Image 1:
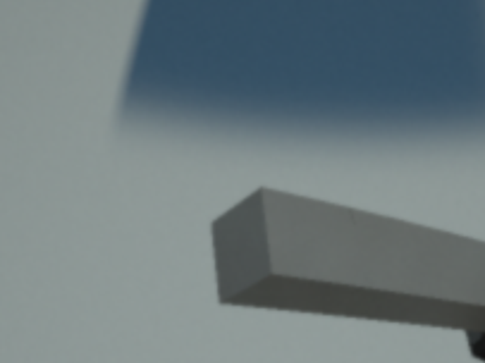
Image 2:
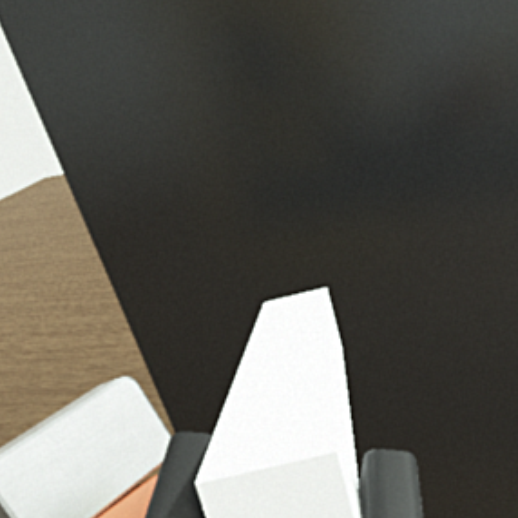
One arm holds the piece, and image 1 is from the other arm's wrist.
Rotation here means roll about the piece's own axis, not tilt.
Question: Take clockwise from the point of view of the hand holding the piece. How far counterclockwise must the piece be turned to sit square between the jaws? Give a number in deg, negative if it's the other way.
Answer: -19
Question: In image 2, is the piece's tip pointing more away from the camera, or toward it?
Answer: Away
